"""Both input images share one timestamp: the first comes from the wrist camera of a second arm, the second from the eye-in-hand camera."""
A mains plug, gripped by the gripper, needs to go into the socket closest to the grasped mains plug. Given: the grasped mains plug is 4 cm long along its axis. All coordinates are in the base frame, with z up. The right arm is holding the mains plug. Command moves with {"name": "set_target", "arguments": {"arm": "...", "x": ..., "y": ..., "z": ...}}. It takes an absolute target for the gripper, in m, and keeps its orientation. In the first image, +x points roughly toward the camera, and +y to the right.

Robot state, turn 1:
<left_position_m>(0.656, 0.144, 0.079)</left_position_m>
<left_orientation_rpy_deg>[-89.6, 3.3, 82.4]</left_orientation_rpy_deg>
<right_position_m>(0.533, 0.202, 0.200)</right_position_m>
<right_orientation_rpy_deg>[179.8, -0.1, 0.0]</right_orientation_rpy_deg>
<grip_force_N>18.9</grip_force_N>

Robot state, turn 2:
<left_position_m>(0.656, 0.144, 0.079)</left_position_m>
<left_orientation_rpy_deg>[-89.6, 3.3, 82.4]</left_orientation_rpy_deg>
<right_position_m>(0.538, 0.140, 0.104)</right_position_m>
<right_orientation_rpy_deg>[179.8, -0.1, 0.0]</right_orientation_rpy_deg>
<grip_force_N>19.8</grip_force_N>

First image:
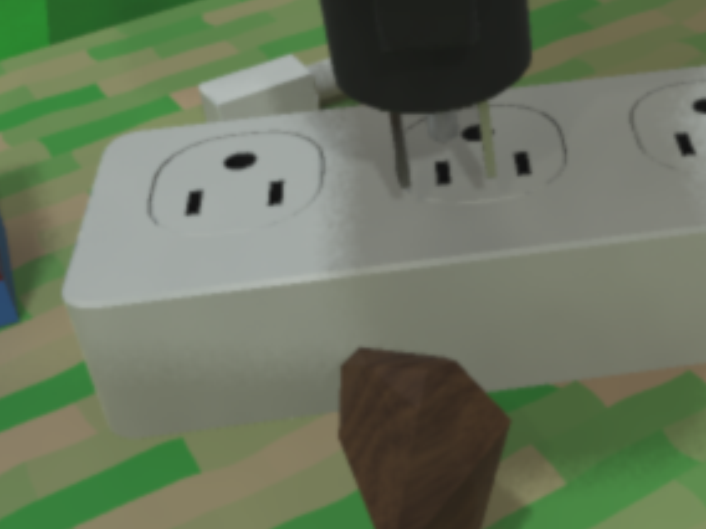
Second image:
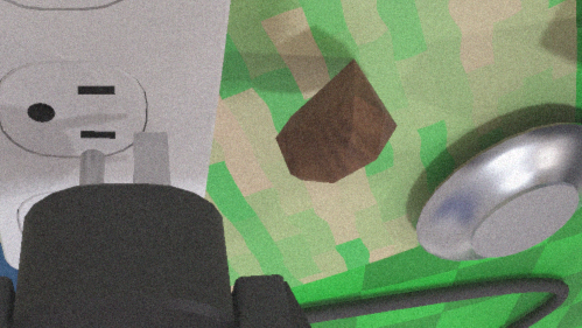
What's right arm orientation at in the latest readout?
[179.8, -0.1, 0.0]
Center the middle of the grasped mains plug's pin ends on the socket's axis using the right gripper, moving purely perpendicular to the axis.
{"name": "set_target", "arguments": {"arm": "right", "x": 0.528, "y": 0.145, "z": 0.104}}
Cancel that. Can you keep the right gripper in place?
{"name": "set_target", "arguments": {"arm": "right", "x": 0.538, "y": 0.140, "z": 0.104}}
